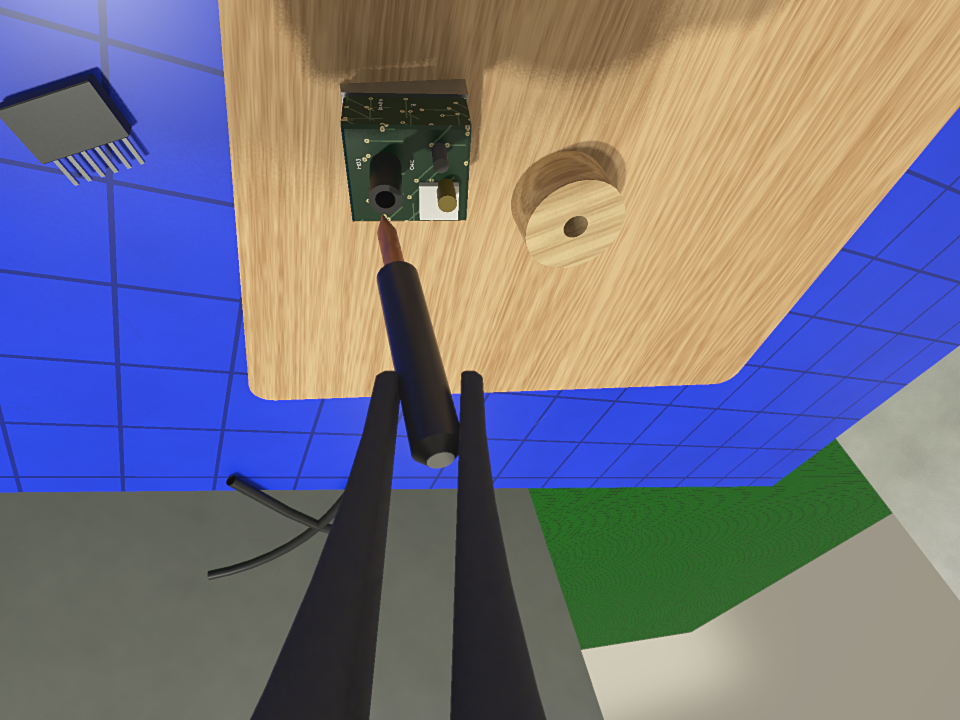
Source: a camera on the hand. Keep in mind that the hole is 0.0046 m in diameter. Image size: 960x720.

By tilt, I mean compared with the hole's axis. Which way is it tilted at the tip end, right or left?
left

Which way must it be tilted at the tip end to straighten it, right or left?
right

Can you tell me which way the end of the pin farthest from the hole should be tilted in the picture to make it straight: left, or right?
Left

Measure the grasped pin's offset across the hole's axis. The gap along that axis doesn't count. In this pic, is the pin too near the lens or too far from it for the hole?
Too near

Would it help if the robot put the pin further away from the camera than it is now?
Yes
